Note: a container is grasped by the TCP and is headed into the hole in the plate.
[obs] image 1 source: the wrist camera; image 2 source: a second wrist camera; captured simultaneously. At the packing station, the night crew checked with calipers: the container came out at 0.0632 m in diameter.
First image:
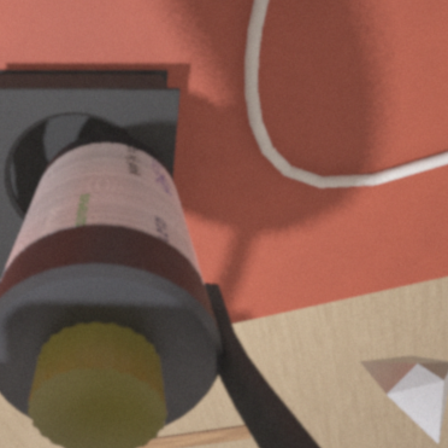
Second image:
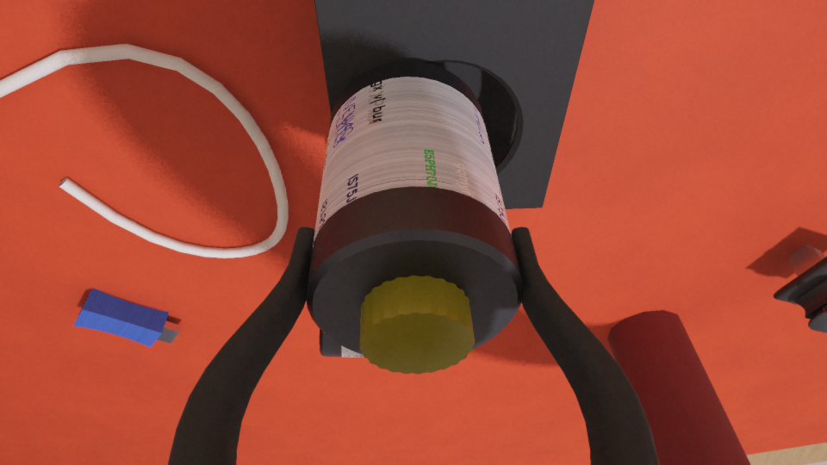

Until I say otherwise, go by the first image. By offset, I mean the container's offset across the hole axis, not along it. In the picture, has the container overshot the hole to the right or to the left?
It has overshot to the right.
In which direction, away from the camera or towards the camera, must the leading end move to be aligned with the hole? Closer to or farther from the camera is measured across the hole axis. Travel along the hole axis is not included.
towards
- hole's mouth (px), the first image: x=76, y=183
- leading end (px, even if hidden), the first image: x=107, y=194
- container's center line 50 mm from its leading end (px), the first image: x=103, y=263
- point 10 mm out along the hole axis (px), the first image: x=74, y=193
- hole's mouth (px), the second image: x=440, y=136
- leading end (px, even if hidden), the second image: x=407, y=129
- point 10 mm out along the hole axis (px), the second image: x=442, y=151
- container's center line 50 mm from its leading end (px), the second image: x=410, y=212
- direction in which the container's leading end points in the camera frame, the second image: [-0.04, -0.72, 0.69]
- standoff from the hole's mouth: 1.3 mm
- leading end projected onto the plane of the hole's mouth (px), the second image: x=406, y=128
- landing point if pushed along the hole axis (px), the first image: x=107, y=193
